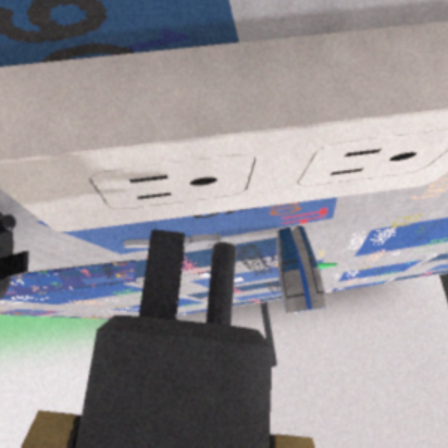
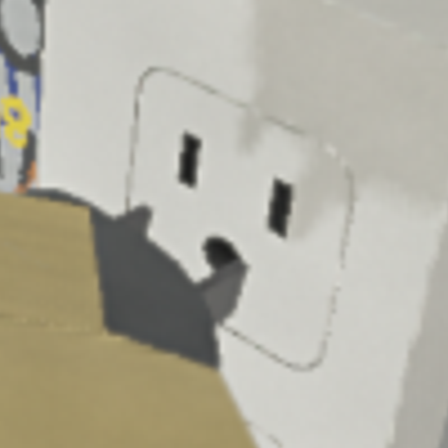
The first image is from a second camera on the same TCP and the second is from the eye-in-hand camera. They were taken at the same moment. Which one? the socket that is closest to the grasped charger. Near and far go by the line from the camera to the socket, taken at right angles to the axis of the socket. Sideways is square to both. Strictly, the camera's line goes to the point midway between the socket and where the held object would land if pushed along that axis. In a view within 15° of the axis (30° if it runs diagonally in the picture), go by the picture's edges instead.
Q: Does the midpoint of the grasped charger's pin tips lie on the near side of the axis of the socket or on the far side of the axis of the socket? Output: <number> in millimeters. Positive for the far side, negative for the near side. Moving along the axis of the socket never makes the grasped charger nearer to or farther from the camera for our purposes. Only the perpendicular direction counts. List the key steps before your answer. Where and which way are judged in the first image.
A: The first image: tip at (195, 240), socket at (176, 184)
The second image: tip at (178, 296), socket at (228, 218)
Let g be the gap along the axis, d the offset away from the first image's camera, and s the offset to the right in the first image
s ≈ 2.6 mm
In the first image it looks 11.2 mm out along the axis: 0.96 g + 0.28 d = 11.2
In the second image it looks 3.3 mm across the axis (down is positive): -0.84 d + 0.55 s = 3.3
Solving: g = 12.3 mm, d = -2.2 mm
Answer: -2.2
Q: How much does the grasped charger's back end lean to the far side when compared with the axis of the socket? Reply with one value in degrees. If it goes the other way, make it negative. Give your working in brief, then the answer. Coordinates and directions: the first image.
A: If it were straight, the grasped charger would be seen about 80° from end-on
It's seen about 79° from end-on
Its back end leans 80 - 79 = 1° to the near side, so its tip points to the far side
Answer: -1
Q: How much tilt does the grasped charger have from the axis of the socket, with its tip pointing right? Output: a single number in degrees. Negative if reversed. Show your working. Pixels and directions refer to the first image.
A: Tip at (195, 240)
30 mm back along its center line: (176, 420)
If it were straight, that would be at (215, 418)
The difference has a component of 39.5 px left
At about 5.91 px/mm, that's 39.5 / 5.91 = 6.7 mm
Its back end leans asin(6.7 / 30) = 13° that way, so its tip points right
Answer: 13
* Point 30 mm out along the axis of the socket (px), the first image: (192, 341)
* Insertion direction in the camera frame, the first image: [-0.13, -0.89, 0.43]
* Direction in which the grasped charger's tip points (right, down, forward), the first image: [0.09, -0.89, 0.46]
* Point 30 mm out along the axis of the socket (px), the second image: (58, 349)
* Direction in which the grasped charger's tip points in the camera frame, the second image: [0.63, -0.13, 0.76]
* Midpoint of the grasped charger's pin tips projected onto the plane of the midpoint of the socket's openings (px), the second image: (241, 245)
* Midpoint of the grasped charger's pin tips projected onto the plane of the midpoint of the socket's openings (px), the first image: (188, 180)
